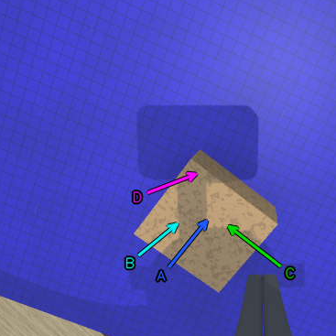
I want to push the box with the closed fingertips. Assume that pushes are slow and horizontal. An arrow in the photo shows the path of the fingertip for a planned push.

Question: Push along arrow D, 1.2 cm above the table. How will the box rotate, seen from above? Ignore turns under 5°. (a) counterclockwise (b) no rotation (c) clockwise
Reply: c
